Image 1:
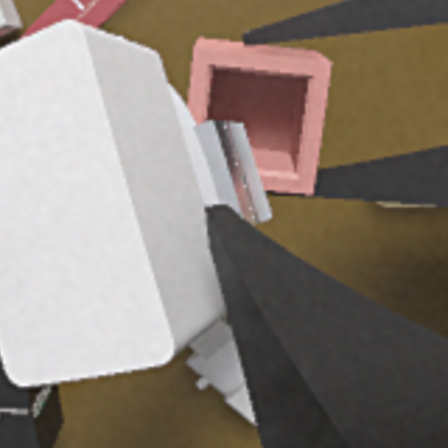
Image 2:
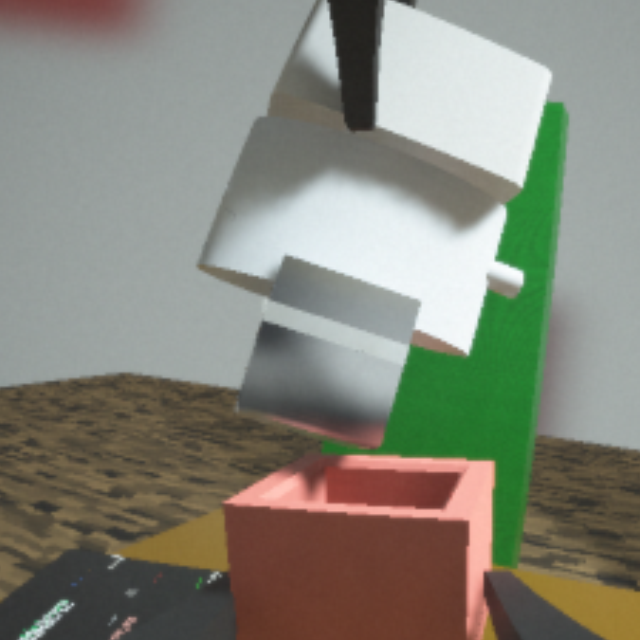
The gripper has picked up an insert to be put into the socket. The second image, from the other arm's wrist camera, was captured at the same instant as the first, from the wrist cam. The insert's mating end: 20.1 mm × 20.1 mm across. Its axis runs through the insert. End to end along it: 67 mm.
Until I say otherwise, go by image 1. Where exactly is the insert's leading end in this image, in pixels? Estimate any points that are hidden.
[214, 184]
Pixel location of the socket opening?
[255, 123]
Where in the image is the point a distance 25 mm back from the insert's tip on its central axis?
[171, 191]
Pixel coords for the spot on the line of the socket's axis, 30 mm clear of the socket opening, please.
[262, 161]
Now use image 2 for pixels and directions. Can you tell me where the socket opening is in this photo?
[373, 480]
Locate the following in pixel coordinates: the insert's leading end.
[299, 430]
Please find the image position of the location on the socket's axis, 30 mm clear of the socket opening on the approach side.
[371, 249]
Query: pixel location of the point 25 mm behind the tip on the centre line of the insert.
[347, 272]
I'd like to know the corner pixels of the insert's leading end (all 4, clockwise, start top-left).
[238, 409], [375, 450], [348, 447], [235, 414]
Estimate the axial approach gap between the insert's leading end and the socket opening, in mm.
4.9
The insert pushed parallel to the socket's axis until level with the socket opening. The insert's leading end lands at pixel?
[300, 463]
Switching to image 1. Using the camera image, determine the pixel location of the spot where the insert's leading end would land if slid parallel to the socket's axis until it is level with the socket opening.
[214, 177]
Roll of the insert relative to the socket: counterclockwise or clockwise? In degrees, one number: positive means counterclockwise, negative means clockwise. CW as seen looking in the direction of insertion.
26.8
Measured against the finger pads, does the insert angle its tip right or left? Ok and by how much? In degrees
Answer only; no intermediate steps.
25.3° right
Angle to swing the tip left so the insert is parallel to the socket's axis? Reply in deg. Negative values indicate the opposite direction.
16.4
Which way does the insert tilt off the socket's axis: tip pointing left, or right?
Right
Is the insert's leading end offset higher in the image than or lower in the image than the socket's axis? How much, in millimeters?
12.3 mm lower
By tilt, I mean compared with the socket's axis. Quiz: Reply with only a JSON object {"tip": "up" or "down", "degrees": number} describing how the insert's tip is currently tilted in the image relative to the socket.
{"tip": "down", "degrees": 13.8}
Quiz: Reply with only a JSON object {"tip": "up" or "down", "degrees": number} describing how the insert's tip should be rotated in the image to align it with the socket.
{"tip": "up", "degrees": 13.8}
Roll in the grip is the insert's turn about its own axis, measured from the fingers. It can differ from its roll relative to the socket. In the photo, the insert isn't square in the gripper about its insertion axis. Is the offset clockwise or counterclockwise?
Counterclockwise
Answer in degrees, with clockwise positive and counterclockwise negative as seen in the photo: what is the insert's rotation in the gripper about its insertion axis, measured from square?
-15.3°
